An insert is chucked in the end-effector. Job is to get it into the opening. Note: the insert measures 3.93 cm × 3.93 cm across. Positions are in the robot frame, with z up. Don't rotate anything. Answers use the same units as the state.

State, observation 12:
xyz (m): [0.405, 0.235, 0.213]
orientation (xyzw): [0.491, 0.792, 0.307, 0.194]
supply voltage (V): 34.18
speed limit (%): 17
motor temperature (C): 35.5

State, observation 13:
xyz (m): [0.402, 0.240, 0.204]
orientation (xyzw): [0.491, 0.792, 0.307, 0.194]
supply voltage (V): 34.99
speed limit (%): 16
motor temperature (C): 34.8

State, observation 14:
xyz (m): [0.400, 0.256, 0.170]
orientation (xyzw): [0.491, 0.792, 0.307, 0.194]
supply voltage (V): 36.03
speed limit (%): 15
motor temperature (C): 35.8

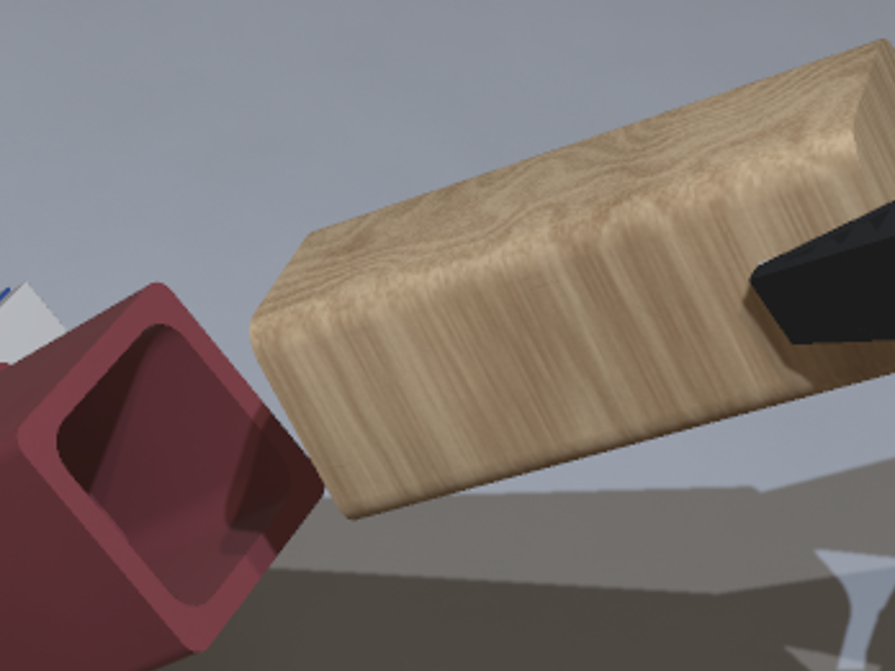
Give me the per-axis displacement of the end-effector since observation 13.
[-0.002, 0.016, -0.034]

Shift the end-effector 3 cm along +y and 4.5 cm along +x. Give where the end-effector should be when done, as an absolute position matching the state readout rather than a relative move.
[0.445, 0.286, 0.170]
